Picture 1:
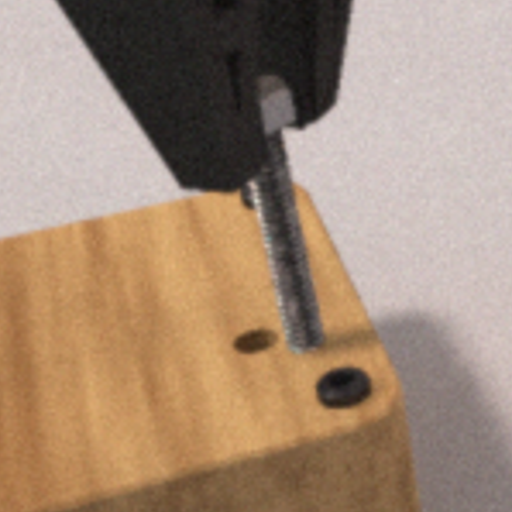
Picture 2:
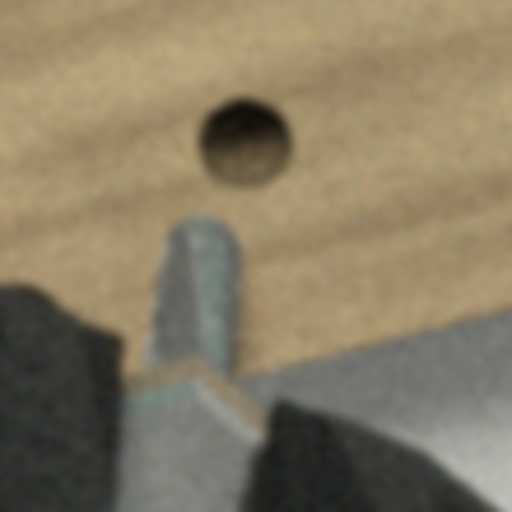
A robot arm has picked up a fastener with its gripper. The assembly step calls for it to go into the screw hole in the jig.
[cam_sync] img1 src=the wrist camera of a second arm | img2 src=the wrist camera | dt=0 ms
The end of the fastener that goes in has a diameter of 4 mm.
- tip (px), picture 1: (306, 342)
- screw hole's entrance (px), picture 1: (255, 341)
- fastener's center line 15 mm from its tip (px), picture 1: (278, 214)
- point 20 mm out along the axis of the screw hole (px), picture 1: (218, 165)
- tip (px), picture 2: (202, 253)
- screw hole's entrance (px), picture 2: (245, 144)
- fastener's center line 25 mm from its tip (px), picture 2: (180, 438)
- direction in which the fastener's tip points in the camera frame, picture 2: [0.05, -0.31, 0.95]
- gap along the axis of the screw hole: 0.0004 m
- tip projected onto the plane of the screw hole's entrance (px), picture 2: (203, 250)
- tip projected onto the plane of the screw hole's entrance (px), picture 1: (306, 346)
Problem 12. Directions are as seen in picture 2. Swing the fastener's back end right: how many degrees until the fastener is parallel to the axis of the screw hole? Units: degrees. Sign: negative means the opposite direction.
2
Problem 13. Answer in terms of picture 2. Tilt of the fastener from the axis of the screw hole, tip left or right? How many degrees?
right, 2 deg
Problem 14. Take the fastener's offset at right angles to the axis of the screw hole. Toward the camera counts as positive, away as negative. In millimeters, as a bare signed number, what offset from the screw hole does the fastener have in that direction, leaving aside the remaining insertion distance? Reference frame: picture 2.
-5.3
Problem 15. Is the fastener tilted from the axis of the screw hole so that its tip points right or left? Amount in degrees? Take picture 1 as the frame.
right, 1 deg
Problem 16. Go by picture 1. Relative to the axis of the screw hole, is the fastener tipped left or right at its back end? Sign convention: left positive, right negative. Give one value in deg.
1
